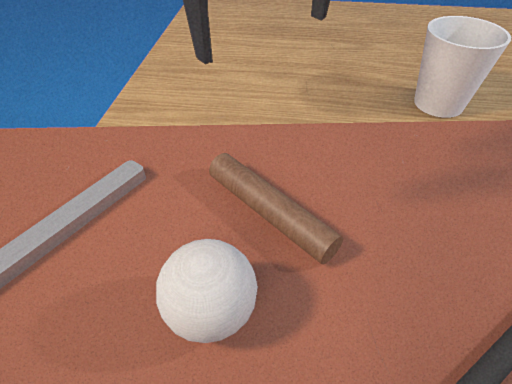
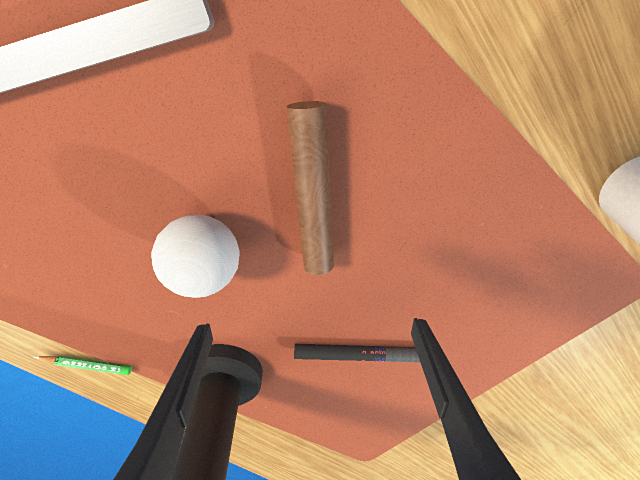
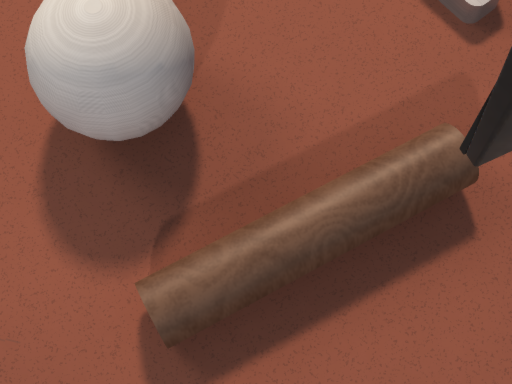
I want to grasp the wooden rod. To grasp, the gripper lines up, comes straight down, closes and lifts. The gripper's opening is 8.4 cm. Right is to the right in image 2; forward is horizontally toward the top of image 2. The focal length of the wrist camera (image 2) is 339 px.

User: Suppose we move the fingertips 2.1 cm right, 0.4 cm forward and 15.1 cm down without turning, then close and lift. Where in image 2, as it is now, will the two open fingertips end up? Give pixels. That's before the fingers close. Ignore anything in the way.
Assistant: (283, 182) and (389, 180)

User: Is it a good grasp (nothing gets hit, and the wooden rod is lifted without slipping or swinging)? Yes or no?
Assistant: Yes
